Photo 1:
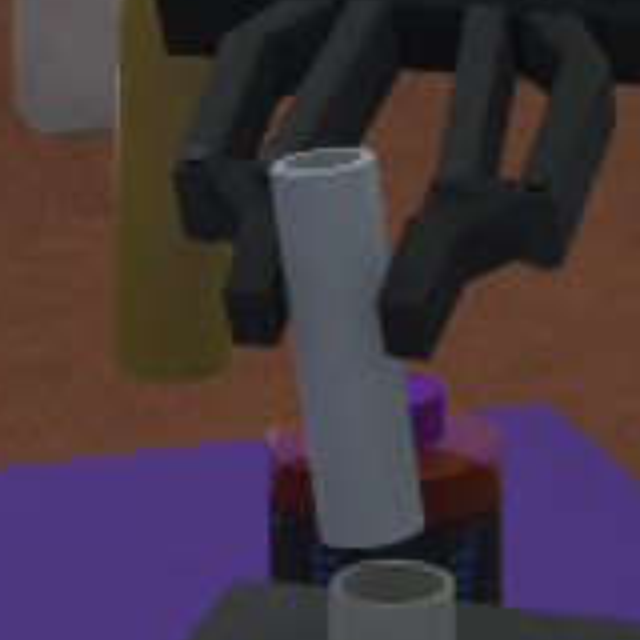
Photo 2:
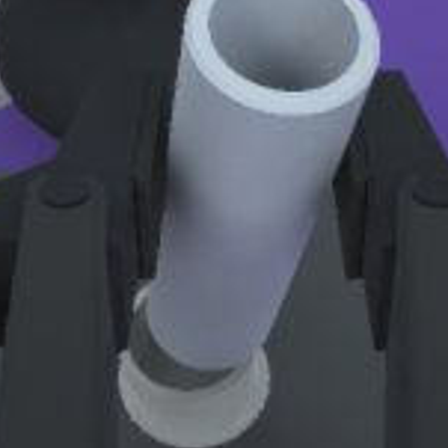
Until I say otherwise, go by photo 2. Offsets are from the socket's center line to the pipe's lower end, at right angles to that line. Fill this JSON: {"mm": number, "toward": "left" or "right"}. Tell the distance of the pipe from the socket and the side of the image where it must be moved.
{"mm": 4, "toward": "left"}
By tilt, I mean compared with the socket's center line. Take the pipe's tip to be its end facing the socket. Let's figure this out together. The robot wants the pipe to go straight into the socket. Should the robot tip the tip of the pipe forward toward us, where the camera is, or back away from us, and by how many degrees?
Forward toward us, 2 degrees.
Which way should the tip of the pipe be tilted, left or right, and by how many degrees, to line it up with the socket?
Right, 8 degrees
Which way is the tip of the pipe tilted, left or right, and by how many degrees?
Left, 8 degrees
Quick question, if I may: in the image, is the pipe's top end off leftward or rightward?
It is off 8° rightward.
